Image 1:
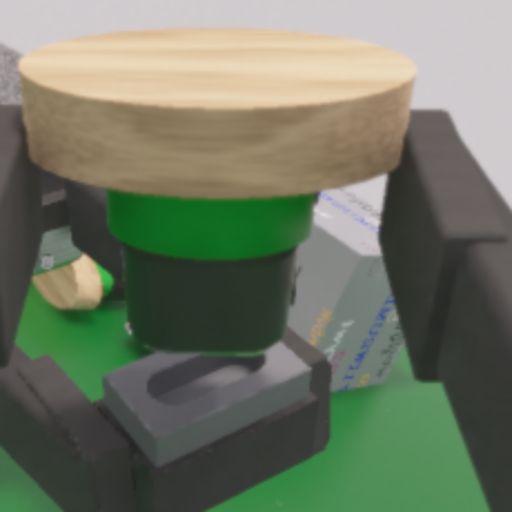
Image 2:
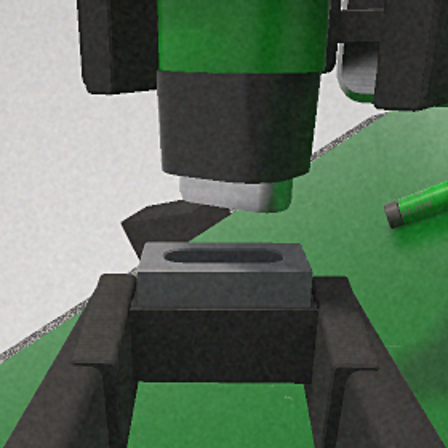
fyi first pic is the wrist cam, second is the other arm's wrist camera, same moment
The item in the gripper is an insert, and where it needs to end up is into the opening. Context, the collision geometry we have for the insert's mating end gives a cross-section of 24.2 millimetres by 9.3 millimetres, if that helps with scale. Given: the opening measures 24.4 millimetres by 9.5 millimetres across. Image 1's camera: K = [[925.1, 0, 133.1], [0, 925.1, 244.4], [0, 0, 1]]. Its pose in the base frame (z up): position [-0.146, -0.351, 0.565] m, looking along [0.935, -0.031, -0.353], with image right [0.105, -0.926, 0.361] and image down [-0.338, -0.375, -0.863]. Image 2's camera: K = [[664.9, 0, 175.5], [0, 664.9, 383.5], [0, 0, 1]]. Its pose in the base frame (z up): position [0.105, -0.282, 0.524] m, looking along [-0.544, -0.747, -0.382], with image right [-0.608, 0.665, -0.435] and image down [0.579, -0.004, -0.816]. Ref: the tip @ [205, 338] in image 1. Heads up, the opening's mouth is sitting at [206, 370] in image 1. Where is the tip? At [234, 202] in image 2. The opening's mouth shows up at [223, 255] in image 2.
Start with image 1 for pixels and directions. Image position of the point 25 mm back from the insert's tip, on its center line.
[209, 220]

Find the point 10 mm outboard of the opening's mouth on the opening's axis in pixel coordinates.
[208, 328]

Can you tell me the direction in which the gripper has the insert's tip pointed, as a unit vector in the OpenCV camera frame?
[0.02, 0.83, 0.56]

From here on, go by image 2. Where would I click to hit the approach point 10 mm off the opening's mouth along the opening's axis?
[224, 206]

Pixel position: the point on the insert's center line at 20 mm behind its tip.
[237, 95]

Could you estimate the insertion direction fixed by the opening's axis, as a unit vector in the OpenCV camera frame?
[0.01, 0.88, 0.47]

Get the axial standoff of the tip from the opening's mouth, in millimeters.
10.2

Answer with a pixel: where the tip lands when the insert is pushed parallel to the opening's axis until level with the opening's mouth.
[232, 252]

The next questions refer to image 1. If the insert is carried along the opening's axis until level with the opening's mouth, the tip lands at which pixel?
[204, 380]

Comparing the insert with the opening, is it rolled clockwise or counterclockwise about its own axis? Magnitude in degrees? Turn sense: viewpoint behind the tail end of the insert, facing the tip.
35 deg clockwise

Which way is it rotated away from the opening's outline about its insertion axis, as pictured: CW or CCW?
CW

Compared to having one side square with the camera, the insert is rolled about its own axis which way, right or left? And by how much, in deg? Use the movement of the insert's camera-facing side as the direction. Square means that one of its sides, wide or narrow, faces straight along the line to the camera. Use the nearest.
1 deg right

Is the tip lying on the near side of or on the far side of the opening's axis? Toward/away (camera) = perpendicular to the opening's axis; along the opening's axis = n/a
Near side

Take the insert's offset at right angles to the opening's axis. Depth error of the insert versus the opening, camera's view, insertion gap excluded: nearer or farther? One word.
nearer

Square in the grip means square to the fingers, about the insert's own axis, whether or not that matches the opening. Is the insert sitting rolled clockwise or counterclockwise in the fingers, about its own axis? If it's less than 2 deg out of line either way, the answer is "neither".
neither

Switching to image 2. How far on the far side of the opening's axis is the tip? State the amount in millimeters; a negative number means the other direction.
2.2

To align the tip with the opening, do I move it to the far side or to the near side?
Near side
